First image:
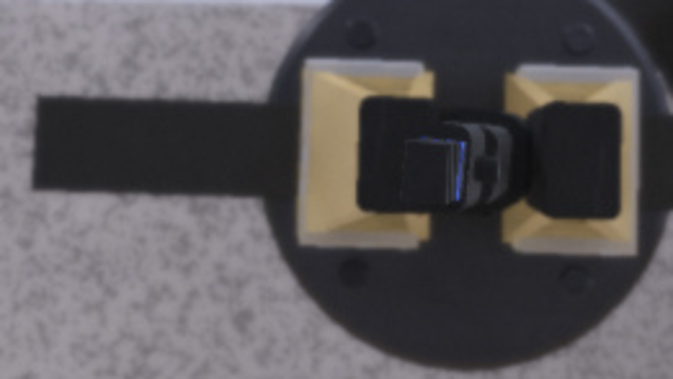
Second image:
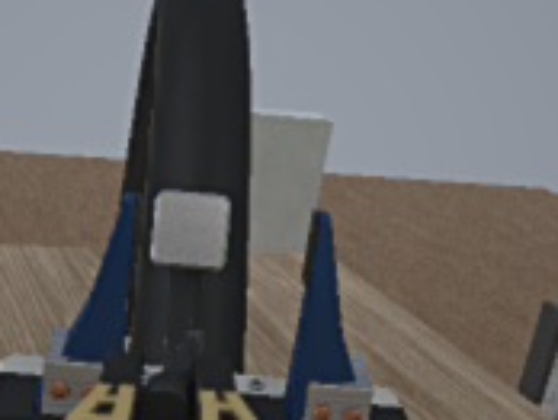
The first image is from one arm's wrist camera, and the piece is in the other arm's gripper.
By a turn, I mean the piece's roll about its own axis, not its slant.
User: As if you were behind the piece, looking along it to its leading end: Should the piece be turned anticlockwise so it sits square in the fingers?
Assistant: No
